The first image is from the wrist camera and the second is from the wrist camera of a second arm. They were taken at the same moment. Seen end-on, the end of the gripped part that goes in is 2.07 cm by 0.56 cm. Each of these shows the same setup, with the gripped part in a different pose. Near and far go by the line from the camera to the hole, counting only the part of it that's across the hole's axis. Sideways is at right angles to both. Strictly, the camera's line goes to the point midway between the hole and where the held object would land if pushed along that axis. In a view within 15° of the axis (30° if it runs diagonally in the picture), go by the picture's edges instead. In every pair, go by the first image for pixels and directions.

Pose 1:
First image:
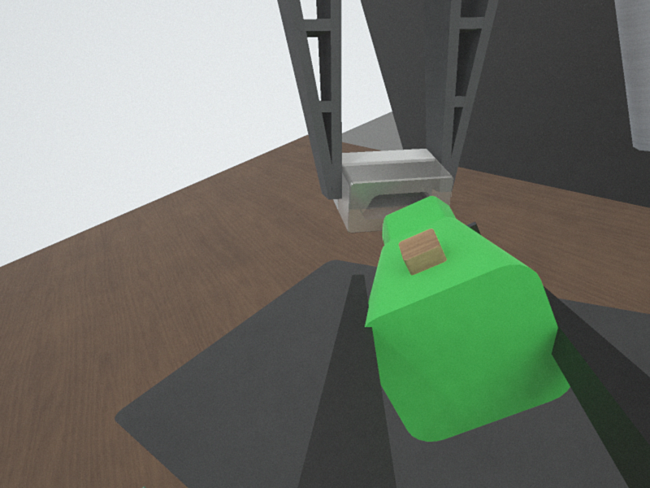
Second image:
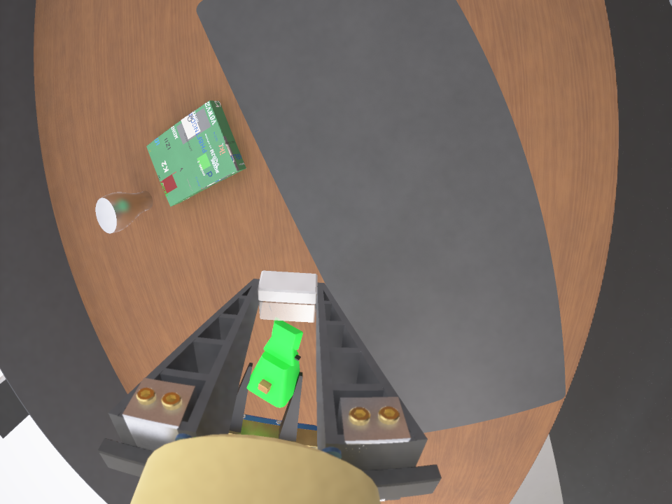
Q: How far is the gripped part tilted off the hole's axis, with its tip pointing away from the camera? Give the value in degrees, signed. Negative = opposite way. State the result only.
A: 8

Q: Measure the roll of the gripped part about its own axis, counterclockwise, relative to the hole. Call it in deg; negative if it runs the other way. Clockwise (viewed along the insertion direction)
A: 27

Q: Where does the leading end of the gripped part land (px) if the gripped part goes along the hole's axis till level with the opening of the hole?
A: (400,196)

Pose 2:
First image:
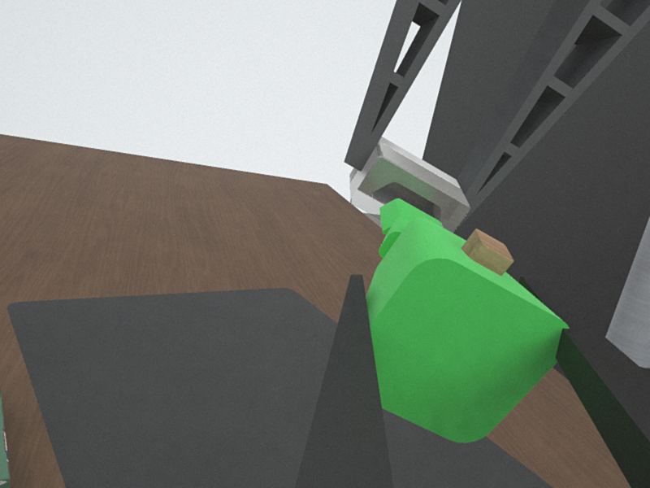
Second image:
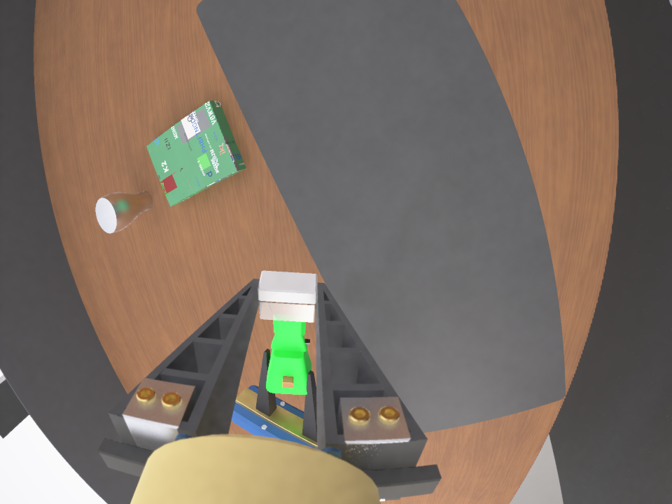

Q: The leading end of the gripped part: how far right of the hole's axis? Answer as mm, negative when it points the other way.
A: 0.1

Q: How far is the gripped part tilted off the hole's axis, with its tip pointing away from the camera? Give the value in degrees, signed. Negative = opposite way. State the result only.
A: 0

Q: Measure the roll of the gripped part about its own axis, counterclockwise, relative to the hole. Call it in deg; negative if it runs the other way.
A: 0

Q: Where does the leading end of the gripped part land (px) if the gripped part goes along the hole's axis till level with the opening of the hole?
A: (411,207)

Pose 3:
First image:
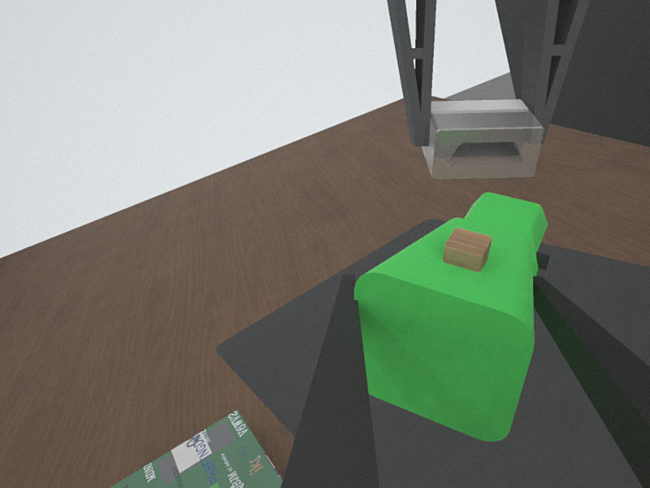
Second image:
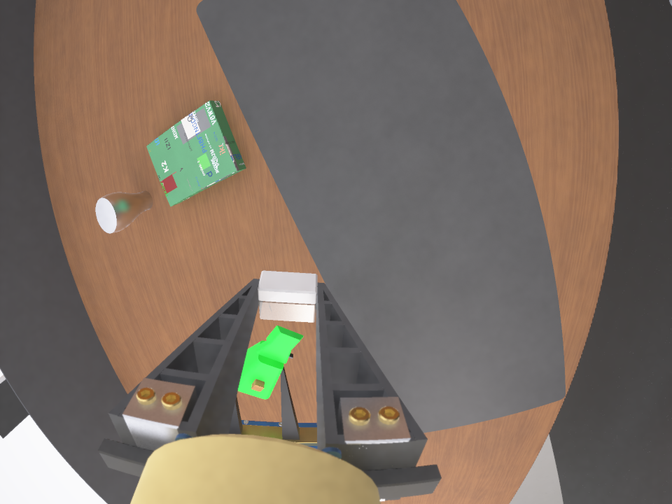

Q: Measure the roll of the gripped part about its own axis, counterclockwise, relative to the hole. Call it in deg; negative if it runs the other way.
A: -1

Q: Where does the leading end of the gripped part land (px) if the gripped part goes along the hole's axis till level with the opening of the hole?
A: (489,164)

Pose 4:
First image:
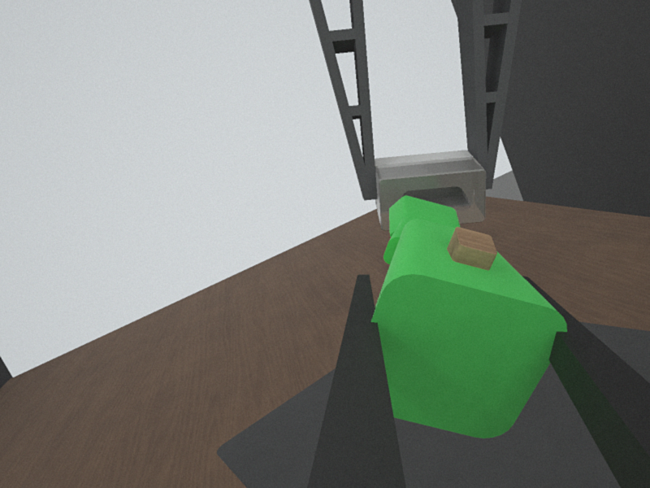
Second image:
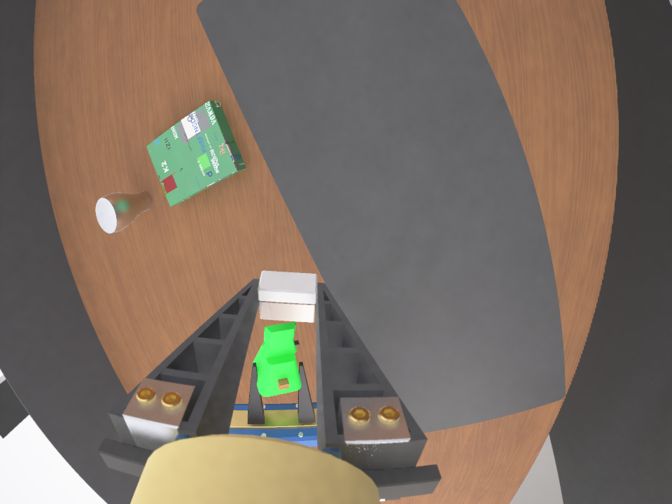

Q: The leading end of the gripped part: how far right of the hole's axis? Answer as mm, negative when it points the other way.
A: -2.7

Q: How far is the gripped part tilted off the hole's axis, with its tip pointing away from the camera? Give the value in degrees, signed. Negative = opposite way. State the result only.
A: -3

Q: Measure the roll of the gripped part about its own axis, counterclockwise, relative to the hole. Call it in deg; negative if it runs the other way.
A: -20

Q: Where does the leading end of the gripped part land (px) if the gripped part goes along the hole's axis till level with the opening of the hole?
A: (419,195)

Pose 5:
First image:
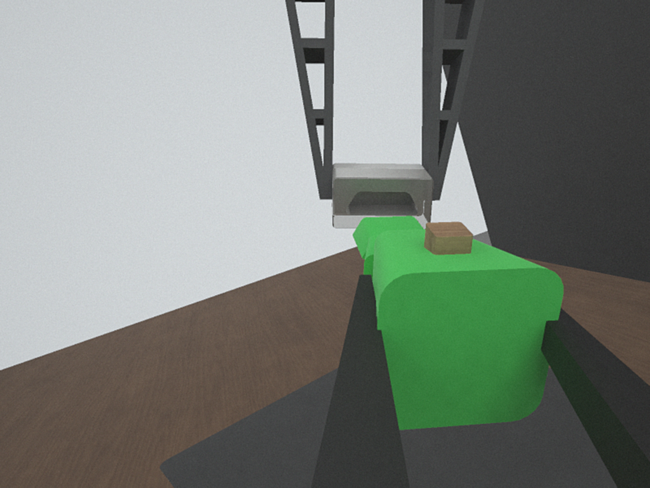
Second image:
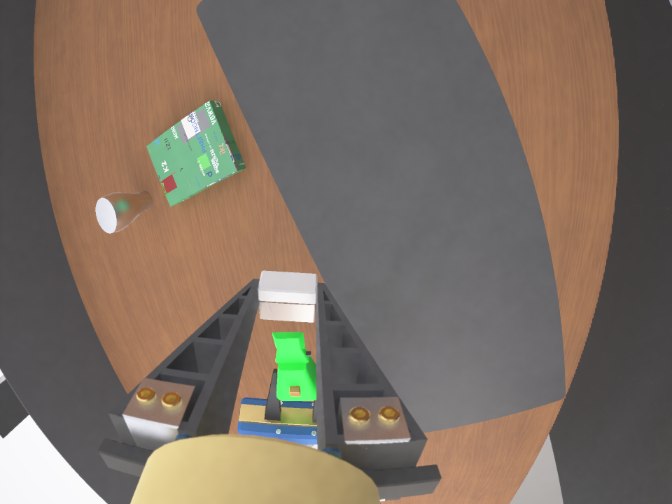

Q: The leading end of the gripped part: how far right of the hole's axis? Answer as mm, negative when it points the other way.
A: -0.6

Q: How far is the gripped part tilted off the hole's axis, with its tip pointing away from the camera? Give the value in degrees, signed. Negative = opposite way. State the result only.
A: -6

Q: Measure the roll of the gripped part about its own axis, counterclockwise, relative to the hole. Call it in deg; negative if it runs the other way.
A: 0

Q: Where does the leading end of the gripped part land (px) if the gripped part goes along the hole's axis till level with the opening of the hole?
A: (380,203)

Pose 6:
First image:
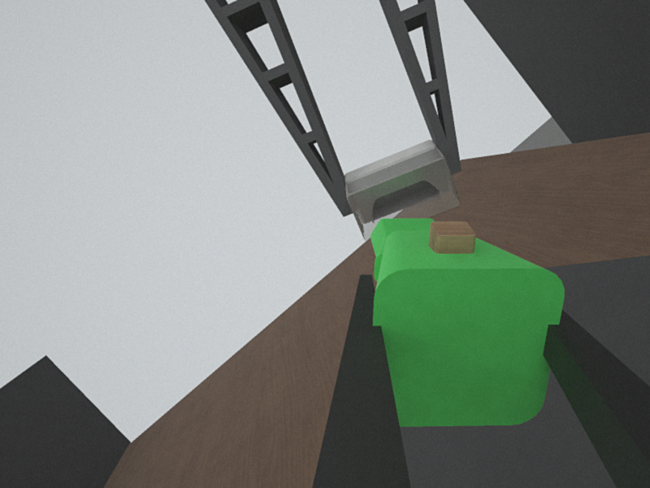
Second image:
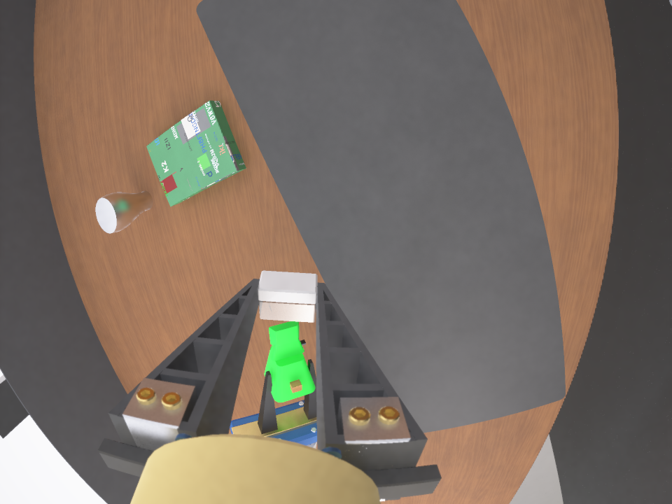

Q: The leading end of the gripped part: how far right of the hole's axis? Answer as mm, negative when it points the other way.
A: -2.1

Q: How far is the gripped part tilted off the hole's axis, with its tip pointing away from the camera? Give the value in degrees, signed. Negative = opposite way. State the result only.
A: 1

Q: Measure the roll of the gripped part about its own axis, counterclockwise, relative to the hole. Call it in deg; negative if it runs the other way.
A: -23

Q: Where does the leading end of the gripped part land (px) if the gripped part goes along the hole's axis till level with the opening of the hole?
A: (399,208)
